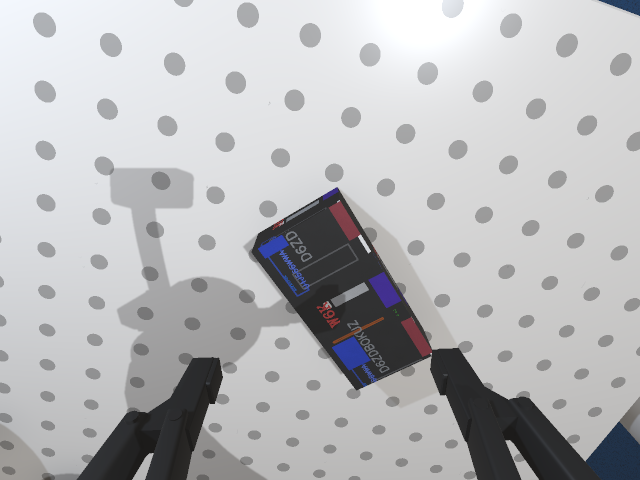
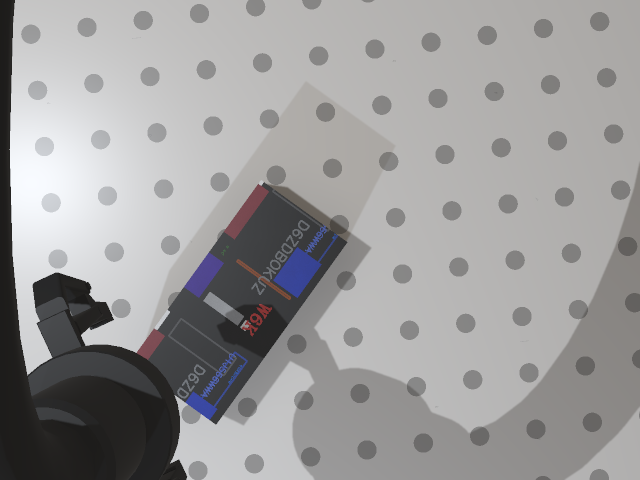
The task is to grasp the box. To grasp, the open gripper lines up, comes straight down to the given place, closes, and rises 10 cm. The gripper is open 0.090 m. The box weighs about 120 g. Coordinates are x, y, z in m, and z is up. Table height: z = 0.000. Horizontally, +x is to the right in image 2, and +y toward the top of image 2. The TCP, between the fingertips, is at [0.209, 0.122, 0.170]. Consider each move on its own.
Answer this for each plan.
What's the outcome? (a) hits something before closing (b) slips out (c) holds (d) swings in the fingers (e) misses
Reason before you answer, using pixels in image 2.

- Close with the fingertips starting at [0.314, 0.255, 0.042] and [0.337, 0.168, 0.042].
Open fingertips: [317, 182] and [348, 301]
Their height above the table: 0.042 m
Way in: clear.
Between the pads: nothing. They close 0.004 m short of it.
Answer: e

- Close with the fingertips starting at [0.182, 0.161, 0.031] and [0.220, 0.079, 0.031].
Open fingertips: [140, 309] and [191, 419]
Their height above the table: 0.031 m
Way in: clear.
The fingers overlap it by 0.007 m from their tips.
They meet a corner or a slope.
That's too steep for friction to hold.
Answer: b

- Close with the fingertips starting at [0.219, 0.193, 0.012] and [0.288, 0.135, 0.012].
Open fingertips: [194, 265] and [283, 341]
Their height above the table: 0.012 m
Way in: clear.
The fingers overlap it by 0.026 m from their tips.
Width at the pads: 0.079 m
Once gripped, the pads press on it about 5° from head-on.
Weight: about 120 g
Center of mass: [240, 300], 0.005 m horizontally from the middle of where it's gripped
The pads can hold that.
Answer: c
